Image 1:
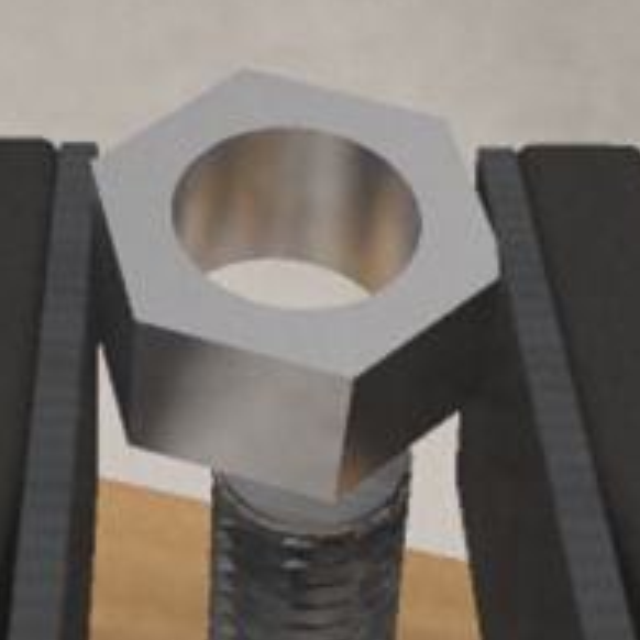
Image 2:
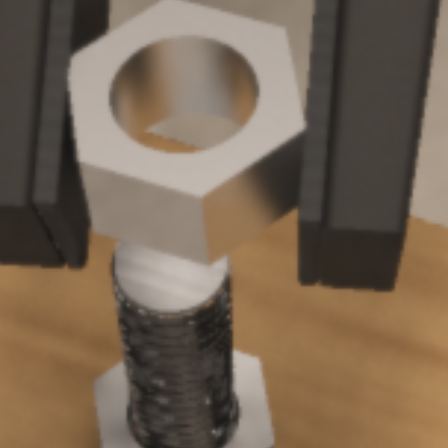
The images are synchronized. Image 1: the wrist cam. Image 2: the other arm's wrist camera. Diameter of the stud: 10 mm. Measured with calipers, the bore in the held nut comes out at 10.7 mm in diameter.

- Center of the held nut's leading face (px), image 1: [280, 346]
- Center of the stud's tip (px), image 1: [312, 451]
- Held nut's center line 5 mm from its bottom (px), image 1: [289, 271]
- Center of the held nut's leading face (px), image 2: [193, 169]
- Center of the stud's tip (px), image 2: [170, 262]
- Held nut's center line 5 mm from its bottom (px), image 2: [187, 125]
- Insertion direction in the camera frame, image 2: [0.00, 0.39, 0.92]
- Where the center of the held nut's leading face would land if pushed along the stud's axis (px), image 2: [197, 240]
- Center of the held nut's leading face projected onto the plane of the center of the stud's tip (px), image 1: [273, 486]
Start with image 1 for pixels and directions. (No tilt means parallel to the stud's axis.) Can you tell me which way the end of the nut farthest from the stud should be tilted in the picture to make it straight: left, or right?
Left
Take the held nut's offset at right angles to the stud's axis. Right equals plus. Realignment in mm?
1.8 mm
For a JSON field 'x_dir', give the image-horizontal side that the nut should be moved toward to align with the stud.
right
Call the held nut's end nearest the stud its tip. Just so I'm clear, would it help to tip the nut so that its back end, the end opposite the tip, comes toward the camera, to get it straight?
No
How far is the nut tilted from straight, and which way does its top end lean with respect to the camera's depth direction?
2 degrees, top end toward the camera
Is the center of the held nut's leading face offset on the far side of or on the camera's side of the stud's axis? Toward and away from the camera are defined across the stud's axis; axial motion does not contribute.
Camera's side
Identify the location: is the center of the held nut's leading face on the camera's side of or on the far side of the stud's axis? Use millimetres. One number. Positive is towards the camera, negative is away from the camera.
2.4
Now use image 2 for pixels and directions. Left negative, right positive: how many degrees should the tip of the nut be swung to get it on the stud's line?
-2°
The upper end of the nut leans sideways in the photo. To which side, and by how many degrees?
Left, 2°
